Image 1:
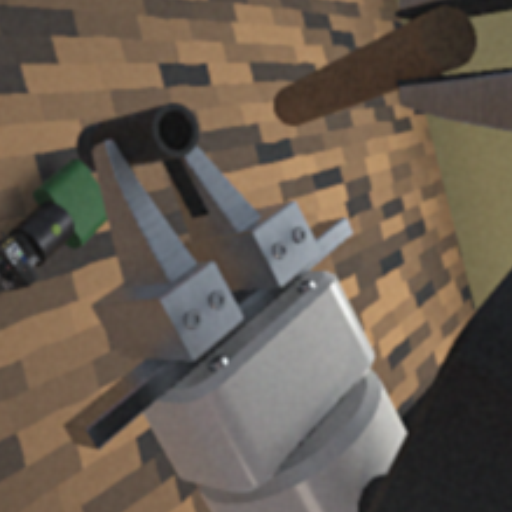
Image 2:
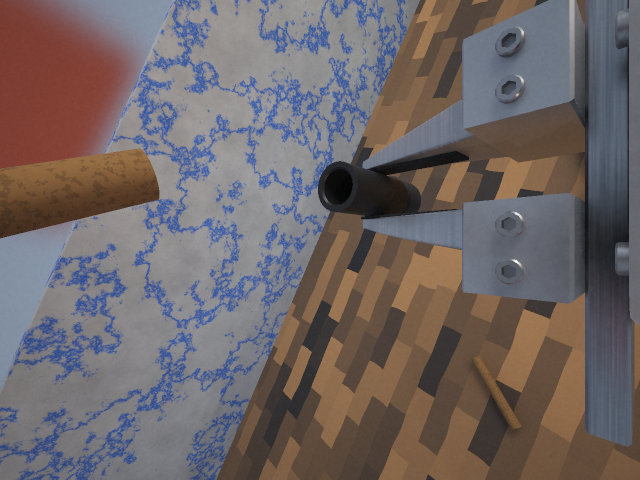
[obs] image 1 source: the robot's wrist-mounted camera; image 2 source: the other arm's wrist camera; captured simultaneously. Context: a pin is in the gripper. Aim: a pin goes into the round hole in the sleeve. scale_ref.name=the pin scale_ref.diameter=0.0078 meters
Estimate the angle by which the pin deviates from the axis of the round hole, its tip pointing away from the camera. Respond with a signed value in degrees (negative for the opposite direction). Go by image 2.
-5

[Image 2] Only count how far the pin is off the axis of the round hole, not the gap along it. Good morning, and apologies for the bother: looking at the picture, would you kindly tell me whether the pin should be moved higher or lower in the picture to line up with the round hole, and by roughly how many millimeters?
Higher, by 4.4 mm

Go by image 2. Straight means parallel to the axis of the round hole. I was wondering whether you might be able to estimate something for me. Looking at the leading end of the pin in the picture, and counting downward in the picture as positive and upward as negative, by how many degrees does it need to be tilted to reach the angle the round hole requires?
+21°

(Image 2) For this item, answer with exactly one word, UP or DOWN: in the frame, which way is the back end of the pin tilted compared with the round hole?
DOWN
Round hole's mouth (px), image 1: (176,129)
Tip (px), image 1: (292,106)
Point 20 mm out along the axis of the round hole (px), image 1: (228,118)
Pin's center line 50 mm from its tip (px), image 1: (431,45)
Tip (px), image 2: (148,174)
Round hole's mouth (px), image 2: (336,186)
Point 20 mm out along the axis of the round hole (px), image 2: (277,173)
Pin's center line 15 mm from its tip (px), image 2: (19,200)
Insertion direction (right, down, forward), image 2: [0.65, 0.00, 0.76]
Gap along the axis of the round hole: 45.2 mm
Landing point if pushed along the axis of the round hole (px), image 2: (334,203)
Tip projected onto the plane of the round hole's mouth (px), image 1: (161,134)

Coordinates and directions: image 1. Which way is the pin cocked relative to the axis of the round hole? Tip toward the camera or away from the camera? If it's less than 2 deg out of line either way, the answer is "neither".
Away

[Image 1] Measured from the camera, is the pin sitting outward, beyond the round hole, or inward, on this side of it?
Inward

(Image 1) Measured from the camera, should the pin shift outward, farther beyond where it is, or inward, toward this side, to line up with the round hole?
Outward
